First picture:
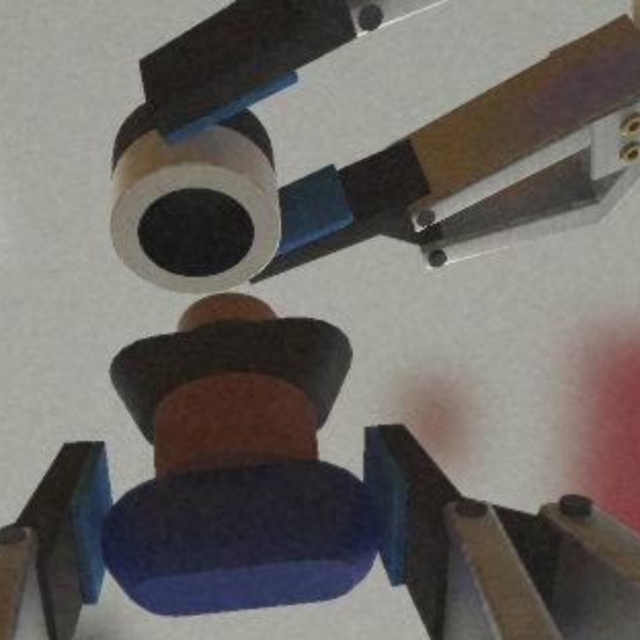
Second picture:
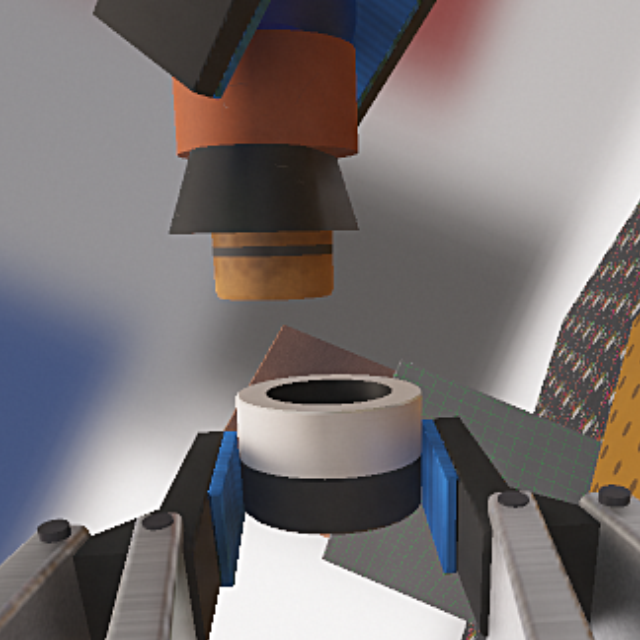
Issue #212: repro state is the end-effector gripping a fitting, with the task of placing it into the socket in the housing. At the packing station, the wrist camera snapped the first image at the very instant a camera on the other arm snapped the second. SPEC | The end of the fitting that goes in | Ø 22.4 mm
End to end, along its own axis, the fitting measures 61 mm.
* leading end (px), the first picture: (228, 327)
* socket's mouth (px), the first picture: (196, 235)
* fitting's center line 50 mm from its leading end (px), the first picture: (241, 534)
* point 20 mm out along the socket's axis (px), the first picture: (199, 304)
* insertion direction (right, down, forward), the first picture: [-0.06, -0.87, 0.48]
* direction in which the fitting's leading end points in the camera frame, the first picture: [-0.06, -0.87, 0.48]
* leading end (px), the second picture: (275, 295)
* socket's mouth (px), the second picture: (329, 391)
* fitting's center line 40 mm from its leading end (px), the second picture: (264, 61)
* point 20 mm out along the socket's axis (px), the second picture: (326, 289)
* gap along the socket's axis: 19.3 mm
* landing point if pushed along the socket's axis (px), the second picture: (280, 394)
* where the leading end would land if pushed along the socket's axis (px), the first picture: (224, 261)

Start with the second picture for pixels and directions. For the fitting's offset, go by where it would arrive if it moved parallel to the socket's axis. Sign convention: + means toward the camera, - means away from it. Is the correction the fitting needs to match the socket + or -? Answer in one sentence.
The correction is -.

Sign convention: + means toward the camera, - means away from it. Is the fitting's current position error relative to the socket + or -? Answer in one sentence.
The error is +.
